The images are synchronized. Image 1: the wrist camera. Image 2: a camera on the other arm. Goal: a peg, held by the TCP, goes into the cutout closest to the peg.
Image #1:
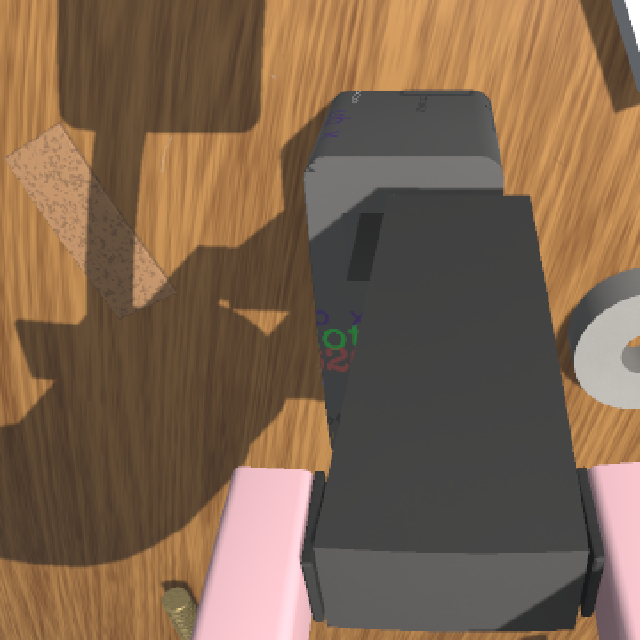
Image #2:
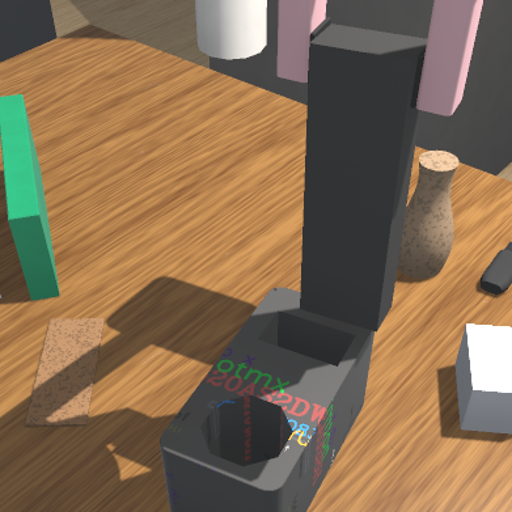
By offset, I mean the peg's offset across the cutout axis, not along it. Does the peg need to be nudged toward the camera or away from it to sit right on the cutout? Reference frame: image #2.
Toward it

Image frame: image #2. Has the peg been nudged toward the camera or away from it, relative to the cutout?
Away from it

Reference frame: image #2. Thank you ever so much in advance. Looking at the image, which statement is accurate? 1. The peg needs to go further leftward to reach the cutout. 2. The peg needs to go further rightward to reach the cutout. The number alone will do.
1

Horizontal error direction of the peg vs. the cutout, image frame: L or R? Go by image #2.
R

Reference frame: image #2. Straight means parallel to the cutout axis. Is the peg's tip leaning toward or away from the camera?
It's leaning toward the camera.
